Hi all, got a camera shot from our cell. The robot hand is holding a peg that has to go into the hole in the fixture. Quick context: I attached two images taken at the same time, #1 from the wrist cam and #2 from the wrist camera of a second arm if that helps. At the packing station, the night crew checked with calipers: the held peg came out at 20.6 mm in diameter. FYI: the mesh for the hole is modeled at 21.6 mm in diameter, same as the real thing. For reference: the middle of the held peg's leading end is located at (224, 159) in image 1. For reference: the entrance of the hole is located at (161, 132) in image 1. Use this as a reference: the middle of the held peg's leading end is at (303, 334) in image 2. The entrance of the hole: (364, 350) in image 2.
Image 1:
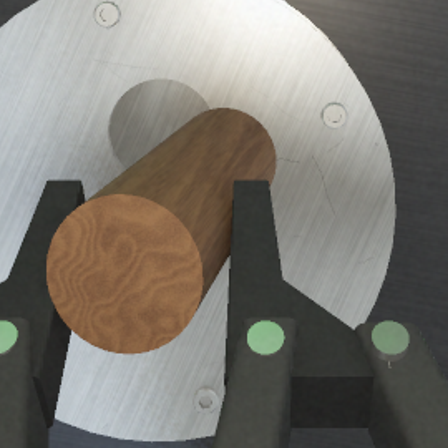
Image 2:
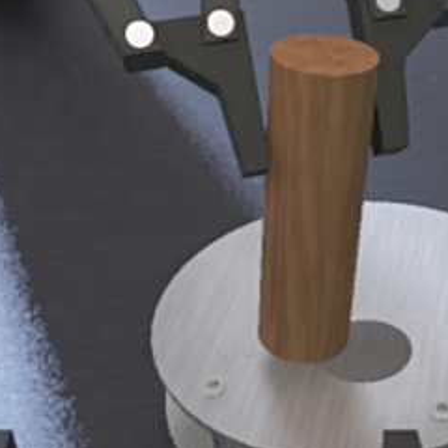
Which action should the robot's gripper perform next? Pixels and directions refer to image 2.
Tilt the peg's back end 8° left, pivoting on its tip. Move the peg 1.3 cm right and 0.2 cm towards the camera. Then slide it straight in.
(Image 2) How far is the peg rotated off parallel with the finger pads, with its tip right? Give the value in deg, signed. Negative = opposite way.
-8
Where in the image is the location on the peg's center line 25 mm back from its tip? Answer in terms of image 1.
(196, 192)
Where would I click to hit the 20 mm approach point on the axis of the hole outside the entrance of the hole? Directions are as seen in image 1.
(147, 153)
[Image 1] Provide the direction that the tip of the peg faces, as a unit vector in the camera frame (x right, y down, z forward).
[0.14, -0.04, 0.99]
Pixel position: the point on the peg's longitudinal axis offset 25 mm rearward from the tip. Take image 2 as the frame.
(310, 240)
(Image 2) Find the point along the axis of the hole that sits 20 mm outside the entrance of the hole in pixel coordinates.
(360, 278)
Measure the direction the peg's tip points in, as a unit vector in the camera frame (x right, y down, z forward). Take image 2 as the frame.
[-0.07, 0.84, 0.54]
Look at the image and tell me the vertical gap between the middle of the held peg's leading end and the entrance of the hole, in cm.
0.4
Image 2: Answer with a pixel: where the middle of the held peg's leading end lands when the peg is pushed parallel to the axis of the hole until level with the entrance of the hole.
(304, 347)
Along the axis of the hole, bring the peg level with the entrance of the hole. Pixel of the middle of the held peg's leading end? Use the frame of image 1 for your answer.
(225, 155)
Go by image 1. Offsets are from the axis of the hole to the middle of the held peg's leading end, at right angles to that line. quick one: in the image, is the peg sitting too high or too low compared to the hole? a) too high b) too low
b
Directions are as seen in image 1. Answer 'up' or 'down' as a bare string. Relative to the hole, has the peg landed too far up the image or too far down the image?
down
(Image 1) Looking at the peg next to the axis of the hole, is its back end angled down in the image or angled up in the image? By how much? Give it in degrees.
0°
